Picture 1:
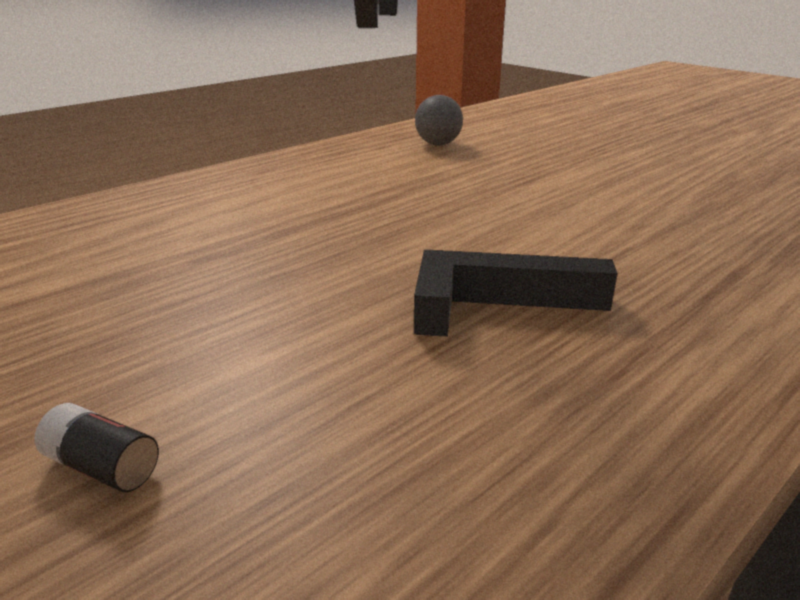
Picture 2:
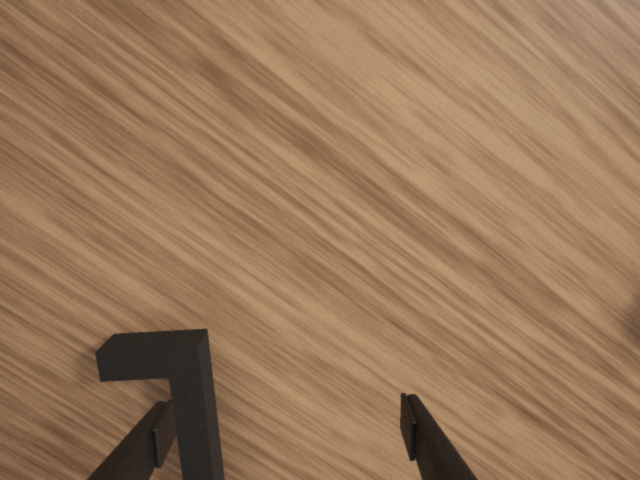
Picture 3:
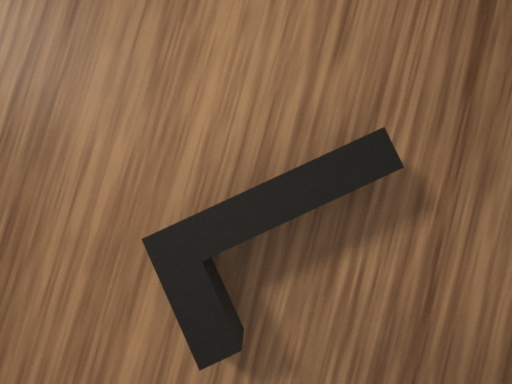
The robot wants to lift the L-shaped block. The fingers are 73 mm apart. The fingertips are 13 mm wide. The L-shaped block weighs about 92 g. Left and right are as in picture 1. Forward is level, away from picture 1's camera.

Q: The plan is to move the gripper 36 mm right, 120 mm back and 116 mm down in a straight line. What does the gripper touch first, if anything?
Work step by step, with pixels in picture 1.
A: Path of the gripper's tip: (378, 21) to (434, 248)
Height above the table: 165 mm to 50 mm
Nothing is in the way.
Answer: Nothing
